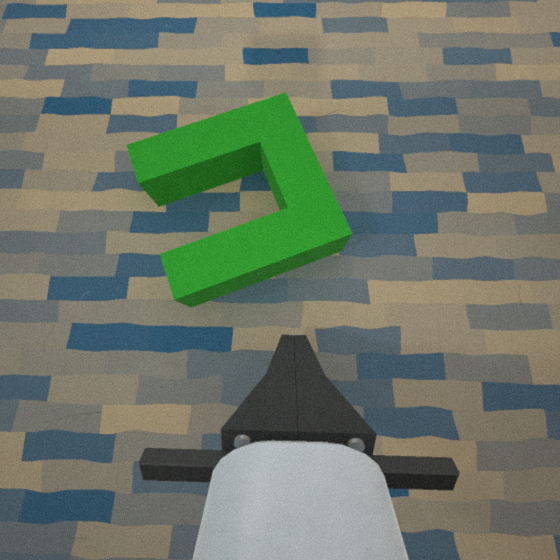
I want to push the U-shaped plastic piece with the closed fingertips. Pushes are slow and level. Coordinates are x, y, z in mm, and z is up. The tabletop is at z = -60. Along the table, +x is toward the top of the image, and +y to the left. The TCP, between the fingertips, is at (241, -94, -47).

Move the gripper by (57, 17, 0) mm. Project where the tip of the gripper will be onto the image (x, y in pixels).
(262, 243)

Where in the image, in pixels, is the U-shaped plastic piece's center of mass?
(248, 196)

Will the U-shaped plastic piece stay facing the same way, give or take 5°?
Yes
